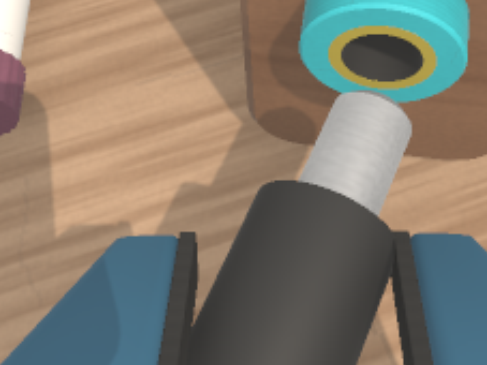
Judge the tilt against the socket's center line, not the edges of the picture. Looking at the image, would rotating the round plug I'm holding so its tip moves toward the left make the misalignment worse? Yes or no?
No
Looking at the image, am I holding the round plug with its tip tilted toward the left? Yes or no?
No
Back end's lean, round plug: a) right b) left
b
